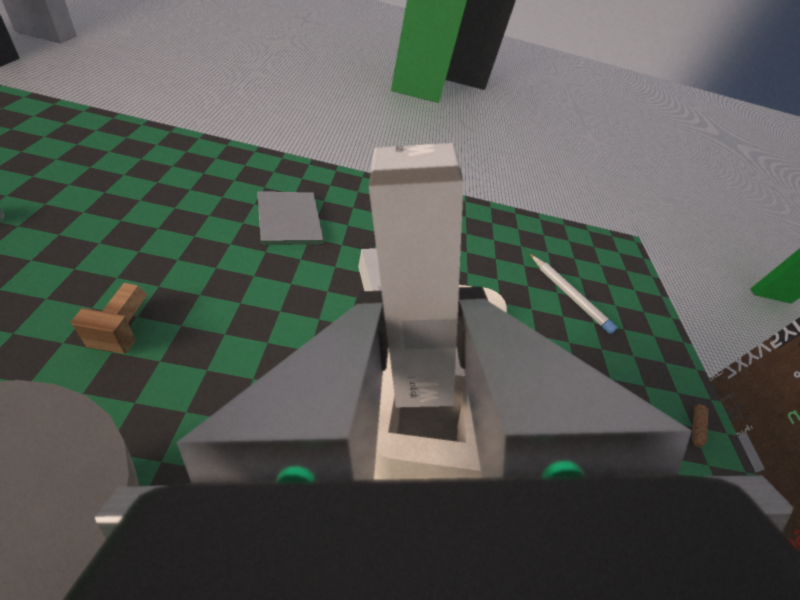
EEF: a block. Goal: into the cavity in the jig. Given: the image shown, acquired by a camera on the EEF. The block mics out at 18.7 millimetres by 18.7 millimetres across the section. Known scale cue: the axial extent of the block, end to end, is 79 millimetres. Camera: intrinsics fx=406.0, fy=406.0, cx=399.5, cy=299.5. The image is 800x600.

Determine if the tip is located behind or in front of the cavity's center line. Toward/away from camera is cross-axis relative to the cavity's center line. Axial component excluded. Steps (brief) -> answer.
Tip at (423, 383), cavity at (429, 403)
Gap along the axis ≈ 3.8 mm
Pushed straight in, it lands at (423, 389)
Its miss has a component of 12.5 px away from the viewer
Scale that way ≈ 2.56 px/mm
Offset = 12.5 / 2.56 = 4.9 mm
So: Behind
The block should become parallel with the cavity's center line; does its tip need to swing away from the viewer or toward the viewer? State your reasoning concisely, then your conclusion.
Tip at (423, 383)
50 mm back along its center line: (419, 268)
If it were straight, that would be at (431, 277)
The difference has a component of 8.8 px away from the viewer
At about 2.62 px/mm, that's 8.8 / 2.62 = 3.4 mm
Its rear end leans asin(3.4 / 50) = 4° that way, so its tip points toward the viewer
So: Away
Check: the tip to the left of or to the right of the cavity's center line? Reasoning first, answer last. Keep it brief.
Tip at (423, 383), cavity at (429, 403)
Gap along the axis ≈ 3.8 mm
Pushed straight in, it lands at (423, 389)
Its miss has a component of 7.6 px to the left
Scale that way ≈ 2.91 px/mm
Offset = 7.6 / 2.91 = 2.6 mm
So: Left
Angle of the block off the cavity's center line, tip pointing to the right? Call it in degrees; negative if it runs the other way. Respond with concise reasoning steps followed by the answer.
Tip at (423, 383)
50 mm back along its center line: (419, 268)
If it were straight, that would be at (431, 277)
The difference has a component of 12.9 px to the left
At about 3.88 px/mm, that's 12.9 / 3.88 = 3.3 mm
Its rear end leans asin(3.3 / 50) = 4° that way, so its tip points to the right
So: 4
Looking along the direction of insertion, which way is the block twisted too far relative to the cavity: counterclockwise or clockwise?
counterclockwise
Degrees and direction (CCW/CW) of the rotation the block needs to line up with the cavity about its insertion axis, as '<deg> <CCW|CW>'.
8 CW
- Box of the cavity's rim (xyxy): [387, 368, 467, 442]
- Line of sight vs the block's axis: 36°
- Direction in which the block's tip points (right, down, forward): [0.06, 0.74, 0.67]
